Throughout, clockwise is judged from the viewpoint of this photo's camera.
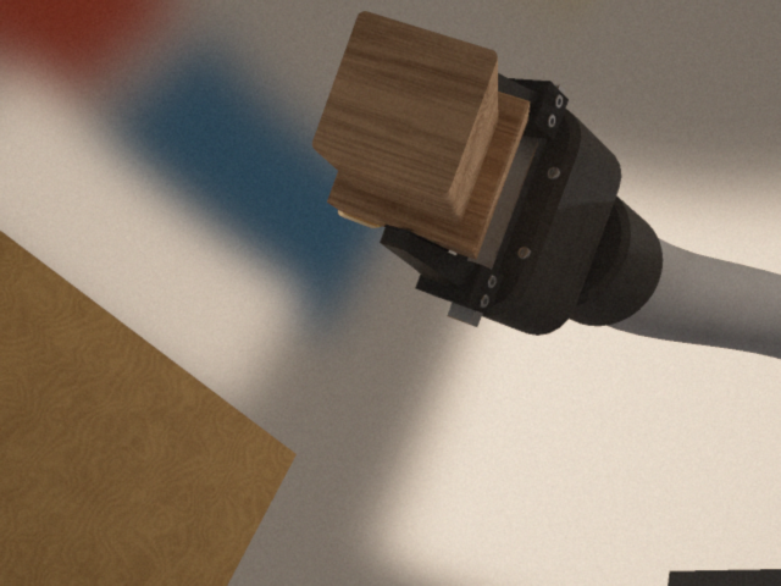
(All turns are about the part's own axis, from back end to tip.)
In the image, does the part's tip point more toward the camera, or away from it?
toward
